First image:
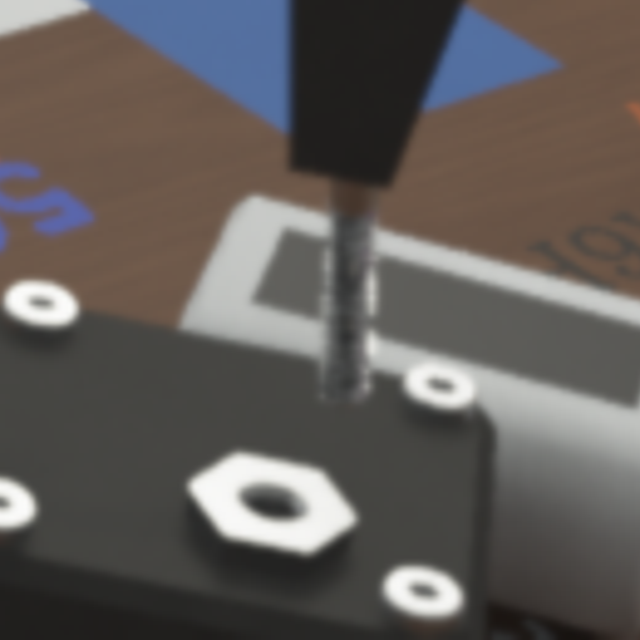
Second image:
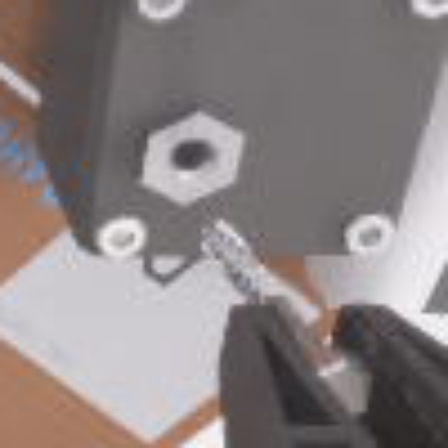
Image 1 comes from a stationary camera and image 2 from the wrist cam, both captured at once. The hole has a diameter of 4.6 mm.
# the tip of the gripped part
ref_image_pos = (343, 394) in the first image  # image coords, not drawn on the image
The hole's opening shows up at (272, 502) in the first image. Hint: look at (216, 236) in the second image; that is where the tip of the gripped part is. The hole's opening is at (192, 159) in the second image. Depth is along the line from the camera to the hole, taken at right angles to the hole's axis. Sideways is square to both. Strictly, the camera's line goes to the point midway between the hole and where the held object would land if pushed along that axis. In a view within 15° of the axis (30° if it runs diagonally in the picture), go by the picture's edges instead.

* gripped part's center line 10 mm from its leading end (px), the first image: (349, 283)
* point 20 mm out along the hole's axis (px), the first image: (318, 287)
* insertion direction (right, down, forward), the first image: [-0.15, 0.92, 0.37]
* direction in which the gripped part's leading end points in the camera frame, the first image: [-0.01, 0.93, 0.36]
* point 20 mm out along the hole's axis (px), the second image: (251, 255)
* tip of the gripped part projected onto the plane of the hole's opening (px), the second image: (185, 184)
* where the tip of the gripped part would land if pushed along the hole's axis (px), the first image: (318, 513)
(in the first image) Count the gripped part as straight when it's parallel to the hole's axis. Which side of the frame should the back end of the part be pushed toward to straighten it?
Right
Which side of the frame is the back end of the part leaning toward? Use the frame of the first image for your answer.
Left
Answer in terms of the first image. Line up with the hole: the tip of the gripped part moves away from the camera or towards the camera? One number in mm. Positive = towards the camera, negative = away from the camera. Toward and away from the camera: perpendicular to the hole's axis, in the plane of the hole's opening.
-0.1
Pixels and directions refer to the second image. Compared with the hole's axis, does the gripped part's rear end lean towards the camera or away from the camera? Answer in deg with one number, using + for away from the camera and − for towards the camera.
-7
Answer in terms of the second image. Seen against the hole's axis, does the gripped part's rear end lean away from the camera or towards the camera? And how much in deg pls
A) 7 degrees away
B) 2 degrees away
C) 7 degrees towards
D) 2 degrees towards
C
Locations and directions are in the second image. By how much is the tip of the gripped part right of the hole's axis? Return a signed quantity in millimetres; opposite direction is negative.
-2.2
